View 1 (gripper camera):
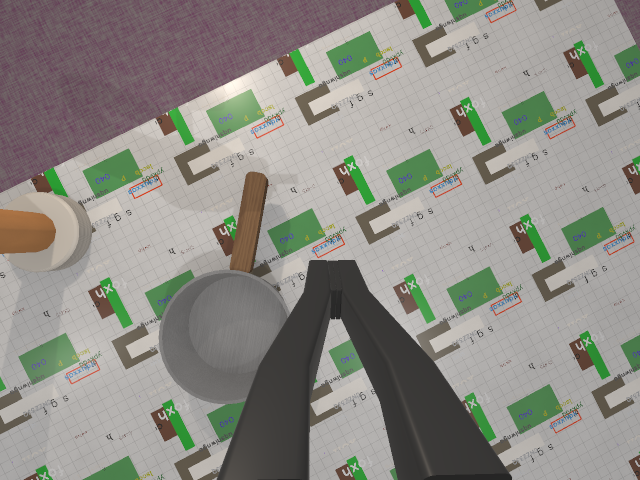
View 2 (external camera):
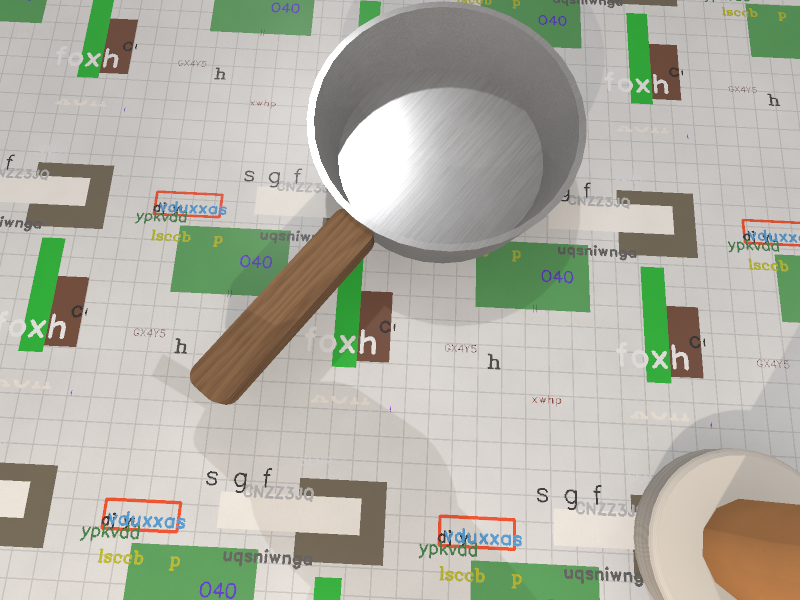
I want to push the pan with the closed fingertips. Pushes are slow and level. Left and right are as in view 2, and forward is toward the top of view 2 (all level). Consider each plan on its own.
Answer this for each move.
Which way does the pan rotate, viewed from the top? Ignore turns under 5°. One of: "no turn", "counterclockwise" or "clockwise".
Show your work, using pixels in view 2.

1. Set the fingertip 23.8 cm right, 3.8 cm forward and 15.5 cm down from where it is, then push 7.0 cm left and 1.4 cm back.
Center of mass: [433, 157]
Path: [650, 113] to [523, 135]
The line of the push goes through the center of mass.
That leaves almost no lever to turn it.
Answer: no turn

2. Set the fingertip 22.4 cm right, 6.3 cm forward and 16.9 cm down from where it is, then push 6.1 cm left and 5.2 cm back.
Center of mass: [433, 157]
Path: [611, 87] to [508, 169]
Looking along the push, its line passes 3.0 cm left of the center of mass.
Pushing on the left turns it clockwise.
Answer: clockwise
